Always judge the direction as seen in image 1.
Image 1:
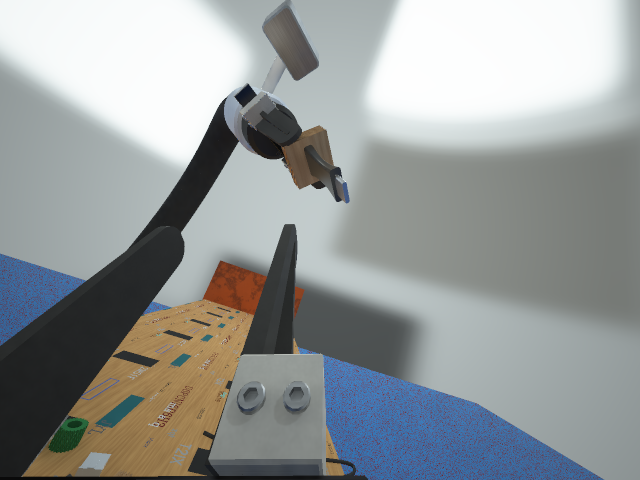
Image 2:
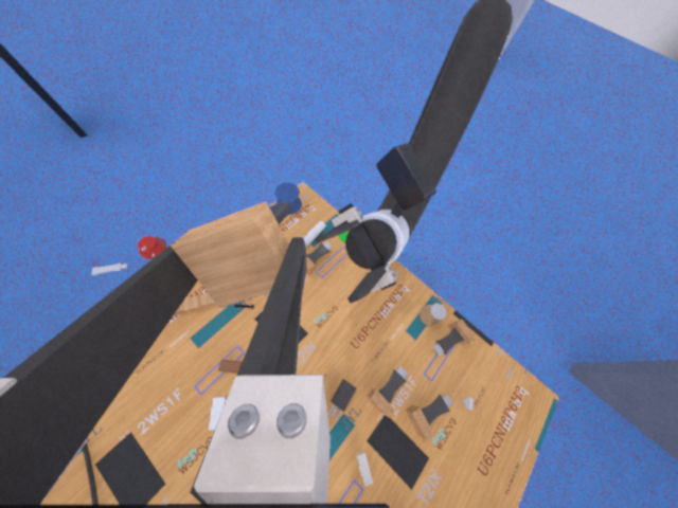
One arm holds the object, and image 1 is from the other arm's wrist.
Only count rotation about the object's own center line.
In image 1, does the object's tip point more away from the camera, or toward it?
Toward

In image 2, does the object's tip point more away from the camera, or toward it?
Away

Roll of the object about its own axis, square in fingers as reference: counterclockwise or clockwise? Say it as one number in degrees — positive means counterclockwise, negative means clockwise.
-19
